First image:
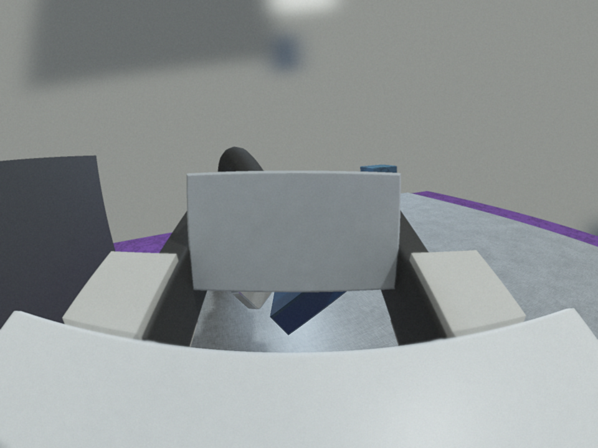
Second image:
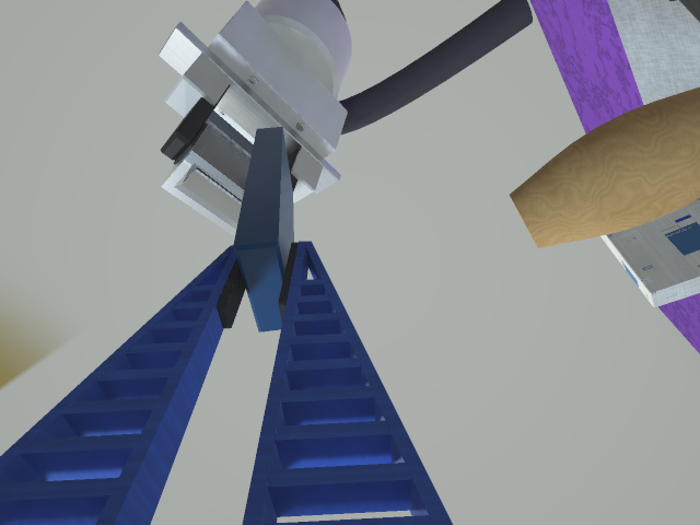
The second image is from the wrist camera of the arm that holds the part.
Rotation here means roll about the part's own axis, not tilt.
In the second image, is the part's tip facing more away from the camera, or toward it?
away
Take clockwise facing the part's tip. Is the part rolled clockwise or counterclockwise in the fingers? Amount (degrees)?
0 deg
